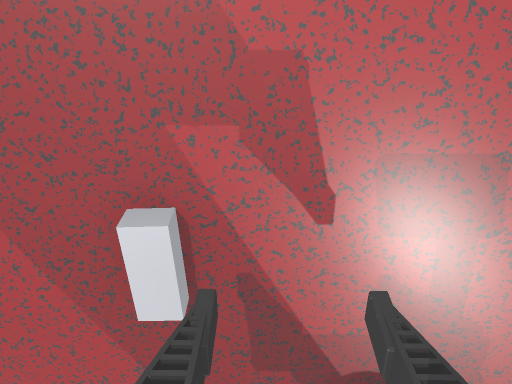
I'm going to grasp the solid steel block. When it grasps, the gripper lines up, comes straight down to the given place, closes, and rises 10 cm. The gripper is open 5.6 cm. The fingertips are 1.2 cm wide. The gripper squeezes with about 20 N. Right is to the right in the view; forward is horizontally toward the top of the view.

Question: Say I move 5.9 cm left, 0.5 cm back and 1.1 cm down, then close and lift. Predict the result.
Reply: The fingers miss it, and close on air.
